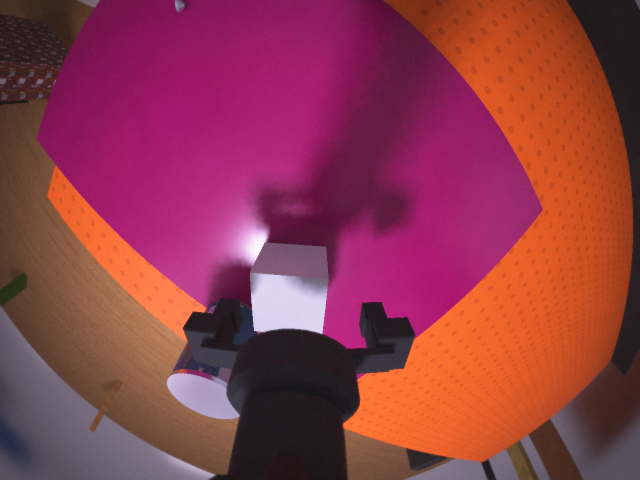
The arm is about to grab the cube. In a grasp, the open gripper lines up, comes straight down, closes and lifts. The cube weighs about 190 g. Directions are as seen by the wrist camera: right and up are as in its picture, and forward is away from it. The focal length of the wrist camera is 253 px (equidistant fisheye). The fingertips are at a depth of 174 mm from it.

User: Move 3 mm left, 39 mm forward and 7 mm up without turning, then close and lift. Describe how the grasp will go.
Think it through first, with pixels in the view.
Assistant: Open fingertips: [250, 290] and [349, 292]
Their height above the table: 42 mm
Way in: clear.
The fingers overlap it by 18 mm from their tips.
Width at the pads: 60 mm
Once gripped, the pads press on it head-on.
Weight: about 190 g
Center of mass: [291, 287], 4 mm horizontally from the middle of where it's gripped
The pads can hold that.
Answer: It's held firmly, and lifts cleanly.

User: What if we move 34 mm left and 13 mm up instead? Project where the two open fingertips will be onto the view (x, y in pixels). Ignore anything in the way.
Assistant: [198, 290] and [312, 296]

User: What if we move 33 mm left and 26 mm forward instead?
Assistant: [213, 299] and [314, 304]

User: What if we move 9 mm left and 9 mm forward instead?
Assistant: [233, 306] and [346, 310]
